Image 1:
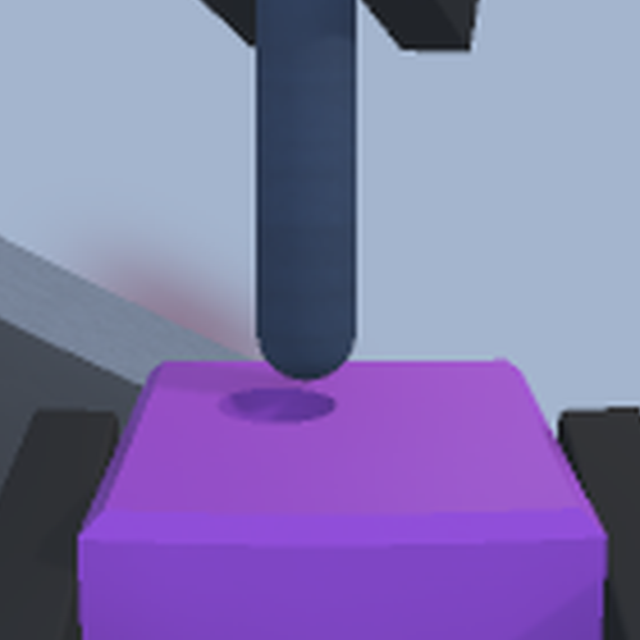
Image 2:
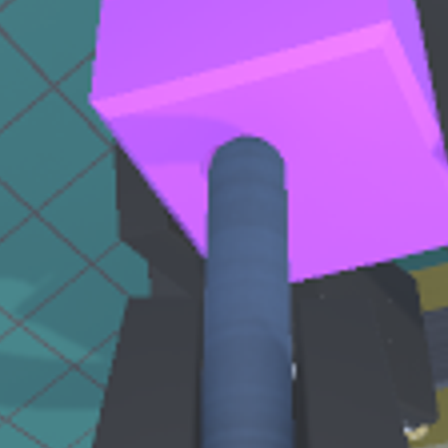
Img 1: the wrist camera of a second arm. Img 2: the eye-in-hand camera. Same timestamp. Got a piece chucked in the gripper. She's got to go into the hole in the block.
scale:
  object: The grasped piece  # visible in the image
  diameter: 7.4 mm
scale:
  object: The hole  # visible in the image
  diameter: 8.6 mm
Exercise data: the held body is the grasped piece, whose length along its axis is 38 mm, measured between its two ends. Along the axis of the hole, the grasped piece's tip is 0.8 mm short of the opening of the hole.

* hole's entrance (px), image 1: (276, 404)
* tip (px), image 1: (306, 378)
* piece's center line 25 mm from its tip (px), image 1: (306, 45)
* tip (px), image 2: (247, 145)
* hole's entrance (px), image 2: (243, 168)
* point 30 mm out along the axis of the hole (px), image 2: (242, 440)
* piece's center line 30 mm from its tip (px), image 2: (247, 425)
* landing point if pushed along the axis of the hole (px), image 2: (247, 138)
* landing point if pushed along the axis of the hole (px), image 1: (306, 388)
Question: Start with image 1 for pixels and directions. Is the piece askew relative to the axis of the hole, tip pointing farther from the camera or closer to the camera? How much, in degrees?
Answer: 0°
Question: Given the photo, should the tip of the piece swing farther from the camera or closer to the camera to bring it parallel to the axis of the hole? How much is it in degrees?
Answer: 0°
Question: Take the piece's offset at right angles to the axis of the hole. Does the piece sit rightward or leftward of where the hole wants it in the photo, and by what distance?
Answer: Rightward, 2 mm
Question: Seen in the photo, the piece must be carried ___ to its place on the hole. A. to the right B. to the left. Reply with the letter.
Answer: B
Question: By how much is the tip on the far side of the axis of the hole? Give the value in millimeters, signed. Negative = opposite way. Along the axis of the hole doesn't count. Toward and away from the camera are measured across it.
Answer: 4
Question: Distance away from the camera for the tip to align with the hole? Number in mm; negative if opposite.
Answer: -4
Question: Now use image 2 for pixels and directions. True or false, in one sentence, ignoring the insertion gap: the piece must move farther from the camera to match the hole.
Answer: True, it must move farther from the camera.
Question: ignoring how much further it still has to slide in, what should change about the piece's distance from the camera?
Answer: make it farther
